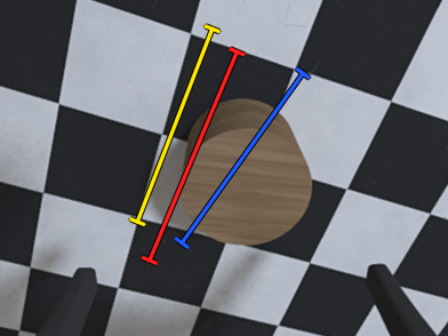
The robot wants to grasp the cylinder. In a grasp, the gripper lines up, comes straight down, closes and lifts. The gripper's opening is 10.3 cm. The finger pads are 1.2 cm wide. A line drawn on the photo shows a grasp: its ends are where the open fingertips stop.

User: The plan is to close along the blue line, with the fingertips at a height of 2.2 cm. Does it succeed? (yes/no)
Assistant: yes
